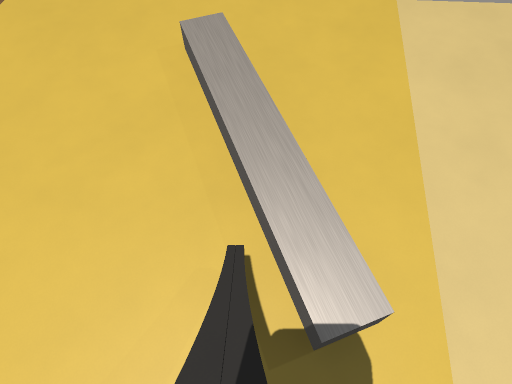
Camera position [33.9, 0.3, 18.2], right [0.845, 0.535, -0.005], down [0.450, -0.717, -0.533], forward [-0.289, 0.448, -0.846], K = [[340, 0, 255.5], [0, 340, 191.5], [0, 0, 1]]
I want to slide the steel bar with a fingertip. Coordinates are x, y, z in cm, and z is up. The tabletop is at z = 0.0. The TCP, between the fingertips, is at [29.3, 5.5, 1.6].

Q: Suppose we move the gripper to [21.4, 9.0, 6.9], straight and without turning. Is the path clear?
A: Yes.

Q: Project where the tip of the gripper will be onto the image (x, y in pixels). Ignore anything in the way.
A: [140, 75]

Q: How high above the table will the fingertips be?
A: 6.9 cm

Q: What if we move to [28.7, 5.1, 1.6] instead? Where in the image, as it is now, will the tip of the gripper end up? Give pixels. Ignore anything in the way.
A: [221, 251]
